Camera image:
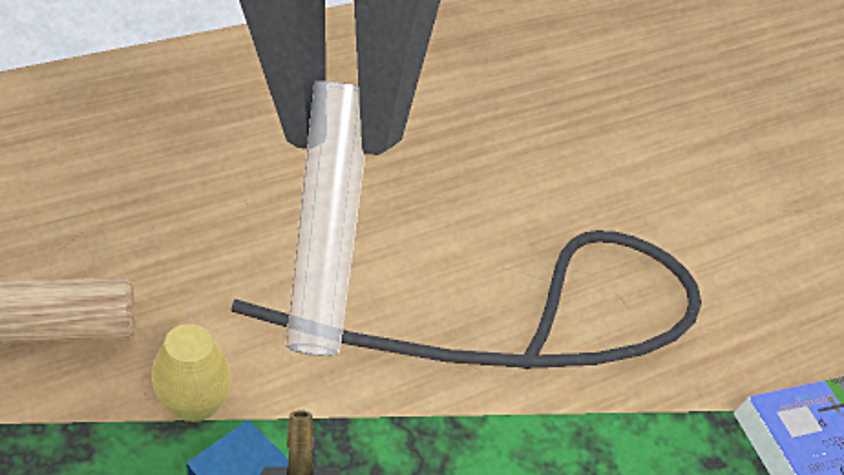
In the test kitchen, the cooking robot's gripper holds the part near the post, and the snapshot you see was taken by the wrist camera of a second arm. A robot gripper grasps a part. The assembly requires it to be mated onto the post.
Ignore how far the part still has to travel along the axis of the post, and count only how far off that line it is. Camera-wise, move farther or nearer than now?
Nearer

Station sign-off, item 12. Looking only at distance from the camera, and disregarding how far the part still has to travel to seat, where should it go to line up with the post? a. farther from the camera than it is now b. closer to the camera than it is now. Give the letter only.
b

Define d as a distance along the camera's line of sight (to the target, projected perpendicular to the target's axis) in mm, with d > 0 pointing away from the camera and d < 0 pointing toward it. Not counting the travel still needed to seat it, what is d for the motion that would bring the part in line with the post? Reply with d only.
-6.6

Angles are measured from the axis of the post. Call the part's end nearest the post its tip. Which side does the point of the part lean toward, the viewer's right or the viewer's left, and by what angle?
The viewer's left, 6°

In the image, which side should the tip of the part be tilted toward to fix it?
Right

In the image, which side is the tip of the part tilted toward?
Left

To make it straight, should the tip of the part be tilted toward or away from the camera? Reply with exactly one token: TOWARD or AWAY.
AWAY

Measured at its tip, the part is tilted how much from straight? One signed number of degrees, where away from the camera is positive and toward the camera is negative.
-8°

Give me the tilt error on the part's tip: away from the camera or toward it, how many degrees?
Toward the camera, 8°

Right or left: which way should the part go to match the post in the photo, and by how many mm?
Left, 2.0 mm
